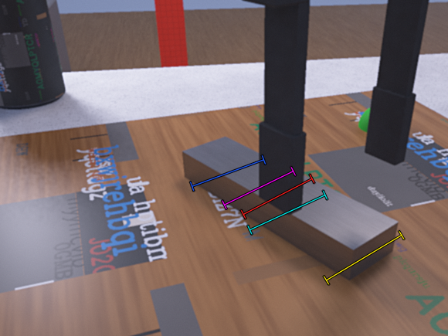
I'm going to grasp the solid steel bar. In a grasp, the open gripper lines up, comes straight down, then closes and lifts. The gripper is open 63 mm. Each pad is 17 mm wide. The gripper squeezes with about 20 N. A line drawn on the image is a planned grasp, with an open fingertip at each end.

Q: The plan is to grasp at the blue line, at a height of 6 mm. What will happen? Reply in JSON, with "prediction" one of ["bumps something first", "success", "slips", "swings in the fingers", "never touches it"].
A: {"prediction": "swings in the fingers"}
